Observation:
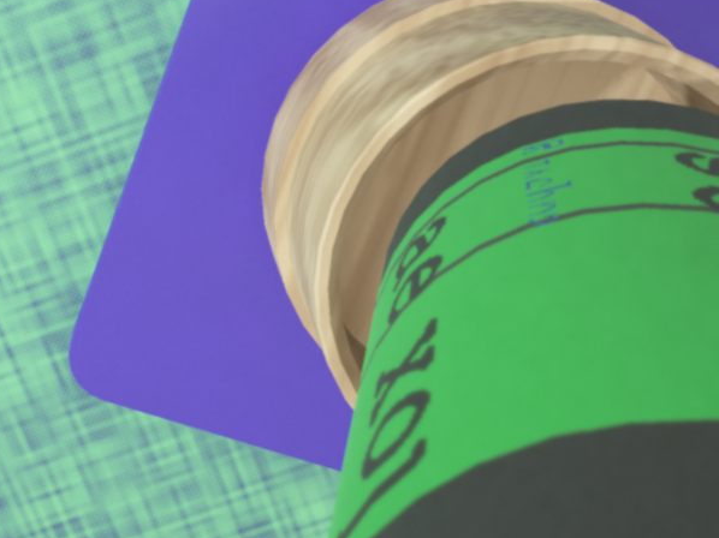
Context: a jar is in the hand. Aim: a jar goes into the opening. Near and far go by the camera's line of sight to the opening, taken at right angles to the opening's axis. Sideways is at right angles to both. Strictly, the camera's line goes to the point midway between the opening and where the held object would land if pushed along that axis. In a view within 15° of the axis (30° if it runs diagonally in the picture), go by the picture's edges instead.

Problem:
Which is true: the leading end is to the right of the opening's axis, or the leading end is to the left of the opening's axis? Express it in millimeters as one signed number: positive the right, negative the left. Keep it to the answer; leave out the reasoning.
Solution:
1.7

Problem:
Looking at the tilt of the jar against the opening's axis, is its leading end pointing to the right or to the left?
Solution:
Right
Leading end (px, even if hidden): [614, 314]
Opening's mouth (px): [566, 281]
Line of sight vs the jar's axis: 26 degrees
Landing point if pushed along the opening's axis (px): [581, 280]
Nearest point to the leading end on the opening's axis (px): [598, 315]
